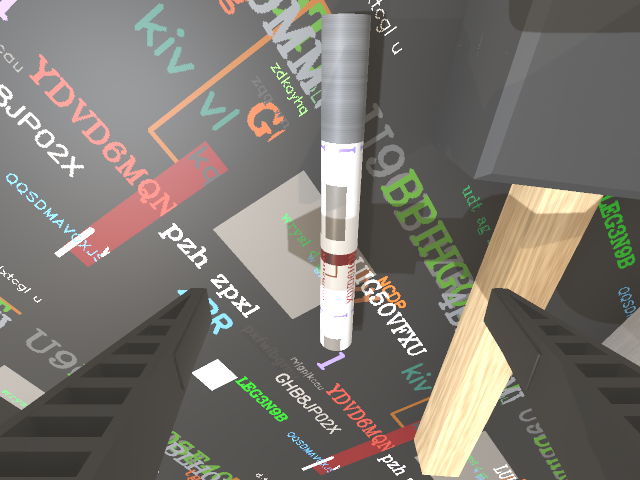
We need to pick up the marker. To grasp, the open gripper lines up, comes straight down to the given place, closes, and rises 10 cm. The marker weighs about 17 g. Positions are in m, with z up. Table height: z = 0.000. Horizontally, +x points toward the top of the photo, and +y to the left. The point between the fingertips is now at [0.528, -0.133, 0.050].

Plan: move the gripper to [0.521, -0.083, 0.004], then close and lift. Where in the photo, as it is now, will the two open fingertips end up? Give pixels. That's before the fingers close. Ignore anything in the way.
[128, 255] and [331, 255]

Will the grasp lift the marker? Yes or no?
No

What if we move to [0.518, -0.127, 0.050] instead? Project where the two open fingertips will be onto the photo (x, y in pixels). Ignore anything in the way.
[196, 328] and [463, 328]

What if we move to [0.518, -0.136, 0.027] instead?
[234, 290] and [464, 291]

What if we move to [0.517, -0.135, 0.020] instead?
[236, 283] and [456, 283]

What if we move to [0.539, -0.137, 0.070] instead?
[198, 319] and [537, 319]

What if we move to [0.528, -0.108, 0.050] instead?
[133, 304] and [411, 305]
